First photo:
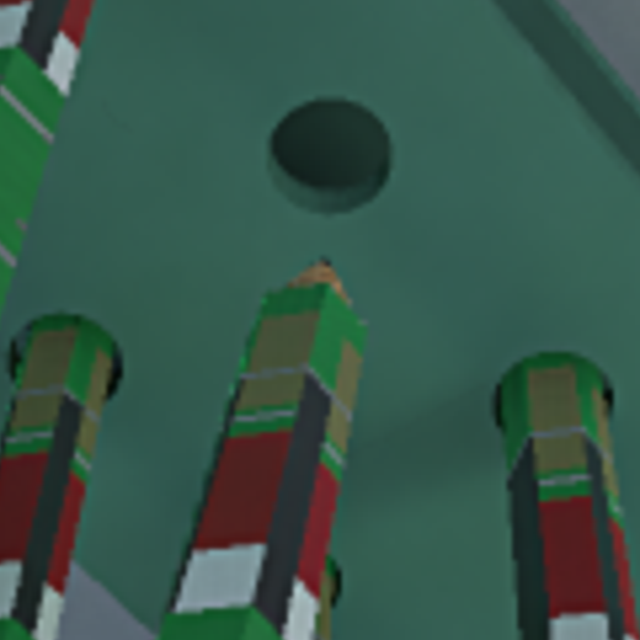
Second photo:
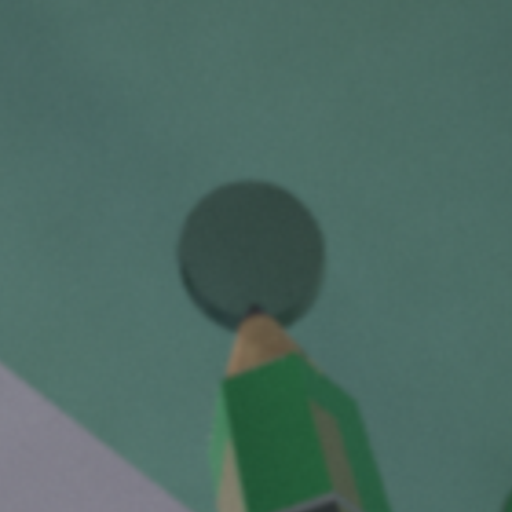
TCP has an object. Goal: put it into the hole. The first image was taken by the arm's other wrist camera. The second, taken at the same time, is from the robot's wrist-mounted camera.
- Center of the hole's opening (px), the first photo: (329, 157)
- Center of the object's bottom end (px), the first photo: (324, 263)
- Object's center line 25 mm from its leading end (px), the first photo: (296, 373)
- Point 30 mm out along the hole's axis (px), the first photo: (320, 318)
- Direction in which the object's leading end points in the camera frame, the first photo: [0.18, -0.46, 0.87]
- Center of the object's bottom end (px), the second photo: (253, 310)
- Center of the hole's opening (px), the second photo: (252, 259)
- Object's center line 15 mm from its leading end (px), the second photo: (277, 409)
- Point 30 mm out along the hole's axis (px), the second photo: (259, 376)
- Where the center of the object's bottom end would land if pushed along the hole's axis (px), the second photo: (249, 244)
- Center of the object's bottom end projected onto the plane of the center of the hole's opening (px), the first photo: (329, 168)
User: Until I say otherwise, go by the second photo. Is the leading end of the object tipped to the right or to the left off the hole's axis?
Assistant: Left
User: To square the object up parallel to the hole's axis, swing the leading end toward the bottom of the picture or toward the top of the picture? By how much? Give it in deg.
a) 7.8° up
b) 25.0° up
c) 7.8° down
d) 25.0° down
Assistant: c
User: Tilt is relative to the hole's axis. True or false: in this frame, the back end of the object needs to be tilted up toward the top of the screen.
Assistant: True
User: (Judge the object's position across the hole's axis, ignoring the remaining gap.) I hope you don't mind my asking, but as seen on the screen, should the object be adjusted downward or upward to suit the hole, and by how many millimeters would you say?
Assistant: Downward, 1.1 mm
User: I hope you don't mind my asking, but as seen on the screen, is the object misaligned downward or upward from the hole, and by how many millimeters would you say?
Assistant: Upward, 1.1 mm
